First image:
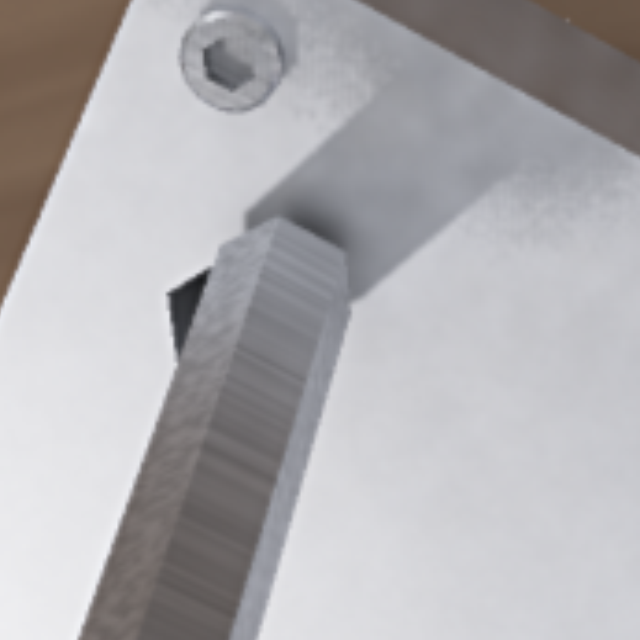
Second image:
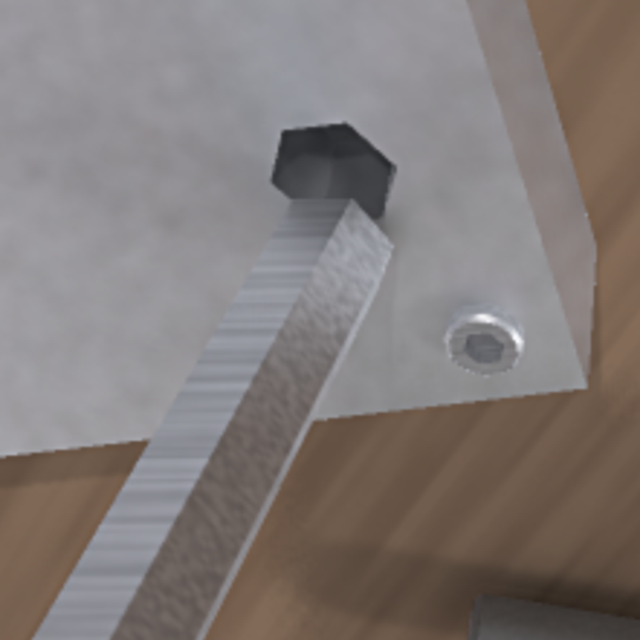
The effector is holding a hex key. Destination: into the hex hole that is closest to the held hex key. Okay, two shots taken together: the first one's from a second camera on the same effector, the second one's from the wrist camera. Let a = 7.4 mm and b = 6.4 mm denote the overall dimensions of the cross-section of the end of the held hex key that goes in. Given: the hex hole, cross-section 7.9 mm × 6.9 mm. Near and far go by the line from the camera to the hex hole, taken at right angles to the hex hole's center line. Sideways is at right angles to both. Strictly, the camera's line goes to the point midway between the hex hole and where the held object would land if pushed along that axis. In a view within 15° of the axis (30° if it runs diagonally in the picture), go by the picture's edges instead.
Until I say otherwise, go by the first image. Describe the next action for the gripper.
Swing the hex key's rear end 5 degrees left and 10 degrees to the near side, pivoting on its leading end. Twist it 3 degrees counterclockwise, as seen from its rear end. Move the hex key 0.9 mm left and 4.4 mm to the far side. Then slide it straight in.

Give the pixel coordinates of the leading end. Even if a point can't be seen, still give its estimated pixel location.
(287, 275)

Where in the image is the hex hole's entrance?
(236, 329)

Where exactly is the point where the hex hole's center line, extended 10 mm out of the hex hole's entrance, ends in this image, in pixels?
(197, 399)

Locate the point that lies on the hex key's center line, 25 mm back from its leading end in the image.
(194, 563)

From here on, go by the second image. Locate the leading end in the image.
(337, 243)

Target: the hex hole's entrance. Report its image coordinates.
(333, 174)

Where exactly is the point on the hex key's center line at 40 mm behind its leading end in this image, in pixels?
(132, 621)

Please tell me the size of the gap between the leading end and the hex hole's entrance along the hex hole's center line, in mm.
0.8 mm

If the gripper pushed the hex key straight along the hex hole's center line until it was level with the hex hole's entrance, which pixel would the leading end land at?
(338, 235)

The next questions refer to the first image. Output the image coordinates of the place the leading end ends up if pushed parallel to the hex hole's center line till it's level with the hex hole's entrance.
(290, 270)

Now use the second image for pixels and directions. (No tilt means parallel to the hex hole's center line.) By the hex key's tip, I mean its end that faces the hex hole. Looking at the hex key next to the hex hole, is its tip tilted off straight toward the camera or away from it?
Its tip is tilted off away from the camera.

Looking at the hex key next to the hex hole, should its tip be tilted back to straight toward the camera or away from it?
Its tip should be tilted back toward the camera.
